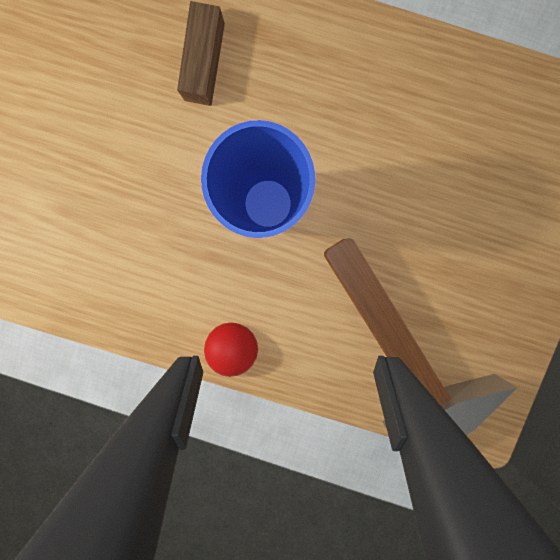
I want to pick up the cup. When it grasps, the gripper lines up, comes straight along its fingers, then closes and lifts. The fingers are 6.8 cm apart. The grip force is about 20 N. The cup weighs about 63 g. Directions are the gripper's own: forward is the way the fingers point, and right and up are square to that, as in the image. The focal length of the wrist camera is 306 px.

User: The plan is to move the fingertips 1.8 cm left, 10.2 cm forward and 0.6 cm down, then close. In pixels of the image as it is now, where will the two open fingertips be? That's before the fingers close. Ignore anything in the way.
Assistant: [208, 235] and [311, 235]

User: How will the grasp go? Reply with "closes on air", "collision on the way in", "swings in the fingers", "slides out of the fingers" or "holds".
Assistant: slides out of the fingers

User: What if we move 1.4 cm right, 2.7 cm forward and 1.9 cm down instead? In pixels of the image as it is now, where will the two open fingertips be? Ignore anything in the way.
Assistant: [246, 339] and [384, 339]

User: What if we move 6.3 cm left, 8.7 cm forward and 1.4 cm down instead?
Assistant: [137, 259] and [242, 258]

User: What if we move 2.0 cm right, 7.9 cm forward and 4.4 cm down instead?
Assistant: [267, 301] and [367, 300]

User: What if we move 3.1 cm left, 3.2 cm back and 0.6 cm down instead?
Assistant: [90, 458] and [297, 460]
